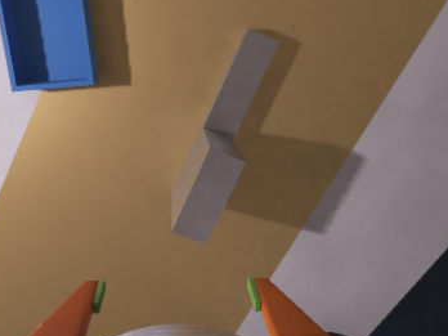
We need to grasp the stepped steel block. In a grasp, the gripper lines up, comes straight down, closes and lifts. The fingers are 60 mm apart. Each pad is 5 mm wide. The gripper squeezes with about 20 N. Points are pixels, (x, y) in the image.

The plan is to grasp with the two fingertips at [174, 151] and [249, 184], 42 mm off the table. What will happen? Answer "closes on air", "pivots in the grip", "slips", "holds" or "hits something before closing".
holds
